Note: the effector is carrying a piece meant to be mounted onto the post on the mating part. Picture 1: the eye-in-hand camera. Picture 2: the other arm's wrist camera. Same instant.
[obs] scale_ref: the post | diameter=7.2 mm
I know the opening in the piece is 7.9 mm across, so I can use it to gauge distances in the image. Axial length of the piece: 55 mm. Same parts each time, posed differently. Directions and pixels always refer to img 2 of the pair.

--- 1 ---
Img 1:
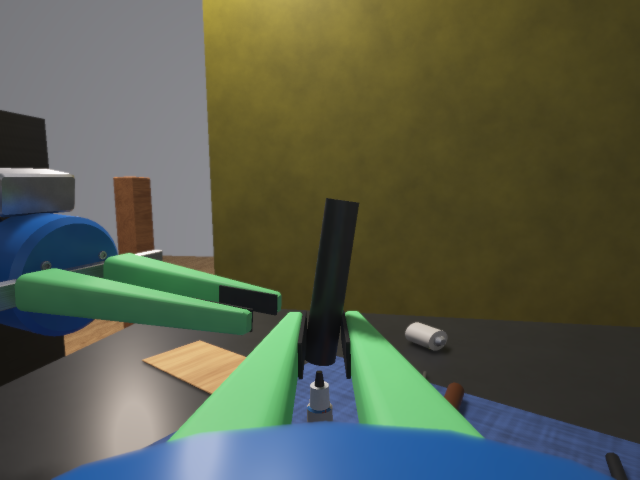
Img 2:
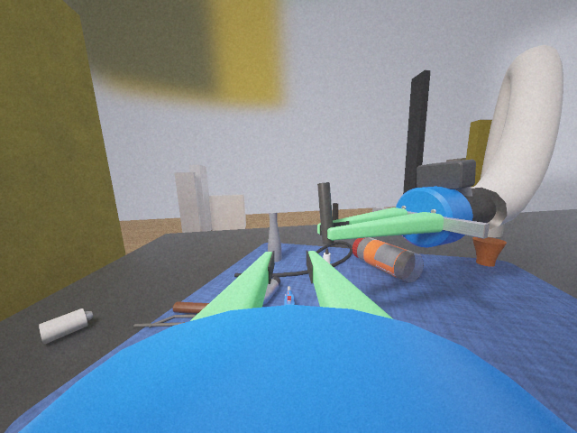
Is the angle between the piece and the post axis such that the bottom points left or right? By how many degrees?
right, 5 deg
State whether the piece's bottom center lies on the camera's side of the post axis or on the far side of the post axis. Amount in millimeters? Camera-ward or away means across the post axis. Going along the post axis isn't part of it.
far side, 1 mm
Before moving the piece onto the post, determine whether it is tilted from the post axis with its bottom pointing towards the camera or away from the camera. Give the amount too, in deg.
towards, 8 deg
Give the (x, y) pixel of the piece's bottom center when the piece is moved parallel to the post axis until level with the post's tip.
(328, 248)

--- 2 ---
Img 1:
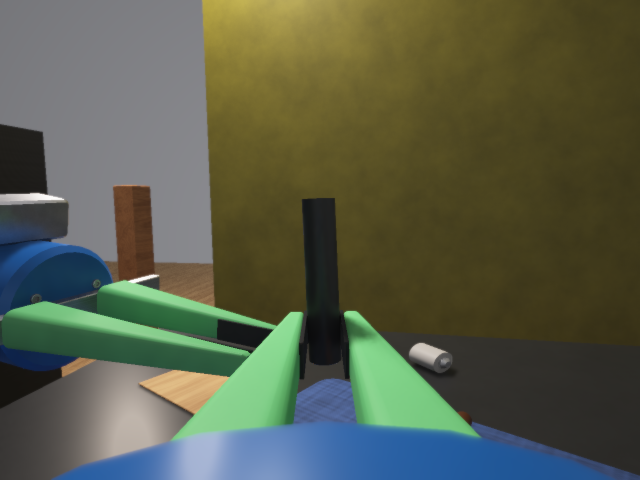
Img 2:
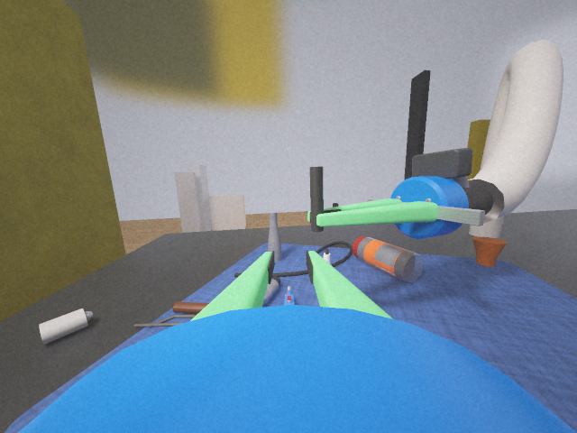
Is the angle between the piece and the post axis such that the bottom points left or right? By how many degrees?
0 deg
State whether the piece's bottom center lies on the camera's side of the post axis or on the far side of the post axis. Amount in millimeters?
camera's side, 4 mm
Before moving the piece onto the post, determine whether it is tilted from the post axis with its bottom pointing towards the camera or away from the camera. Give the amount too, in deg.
away, 2 deg
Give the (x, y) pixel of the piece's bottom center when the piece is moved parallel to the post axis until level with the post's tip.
(317, 249)
